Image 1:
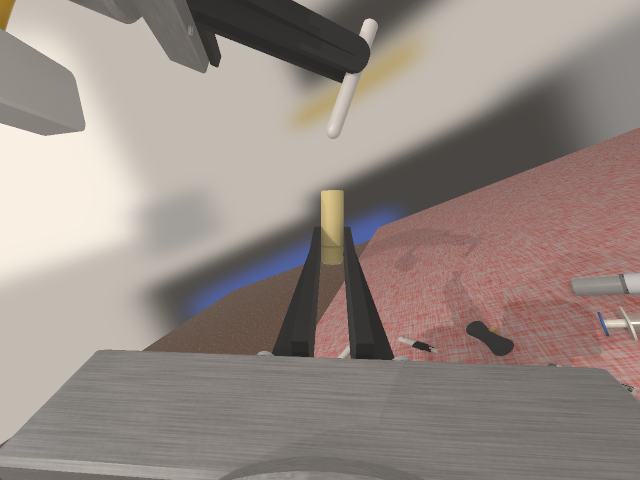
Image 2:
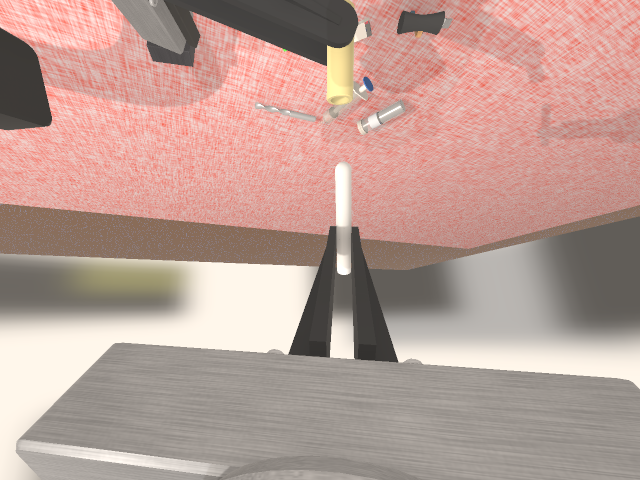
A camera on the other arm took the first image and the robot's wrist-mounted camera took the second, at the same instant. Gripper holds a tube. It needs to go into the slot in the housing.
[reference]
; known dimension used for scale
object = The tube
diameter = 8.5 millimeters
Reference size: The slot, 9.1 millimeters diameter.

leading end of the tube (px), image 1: (330, 138)
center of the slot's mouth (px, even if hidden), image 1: (332, 190)
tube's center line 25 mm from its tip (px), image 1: (345, 96)
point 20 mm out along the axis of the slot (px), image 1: (332, 154)
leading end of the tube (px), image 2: (343, 162)
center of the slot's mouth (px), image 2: (339, 100)
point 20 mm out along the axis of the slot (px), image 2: (339, 142)
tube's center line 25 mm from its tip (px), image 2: (343, 208)
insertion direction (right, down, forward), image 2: [0.00, -0.99, -0.13]
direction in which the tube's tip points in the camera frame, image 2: [-0.06, -0.89, -0.46]
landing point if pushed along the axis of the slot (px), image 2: (344, 99)
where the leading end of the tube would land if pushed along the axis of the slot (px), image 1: (330, 191)
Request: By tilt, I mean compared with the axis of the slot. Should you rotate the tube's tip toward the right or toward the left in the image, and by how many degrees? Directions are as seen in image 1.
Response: Toward the right, 19°
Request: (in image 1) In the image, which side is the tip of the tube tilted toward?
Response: Left
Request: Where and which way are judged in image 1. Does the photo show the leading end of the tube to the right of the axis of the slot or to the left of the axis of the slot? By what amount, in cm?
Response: left, 0.1 cm
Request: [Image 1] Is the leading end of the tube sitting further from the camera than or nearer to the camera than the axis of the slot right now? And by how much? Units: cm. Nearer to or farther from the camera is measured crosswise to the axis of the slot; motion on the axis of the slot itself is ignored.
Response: further, 0.2 cm
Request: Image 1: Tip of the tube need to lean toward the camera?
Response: No
